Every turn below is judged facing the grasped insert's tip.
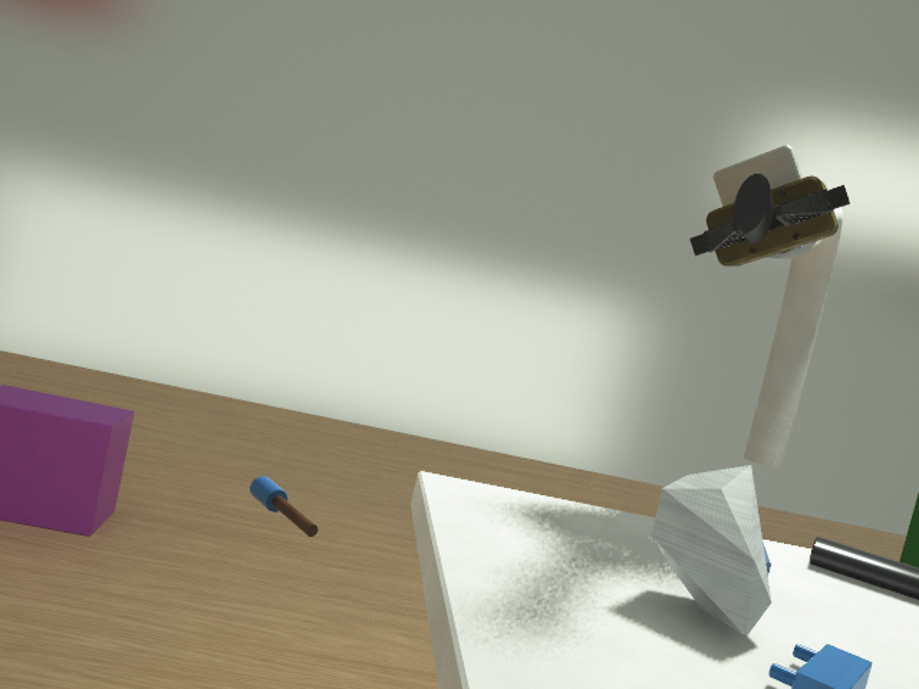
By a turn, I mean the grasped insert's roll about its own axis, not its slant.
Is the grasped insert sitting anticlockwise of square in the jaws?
no
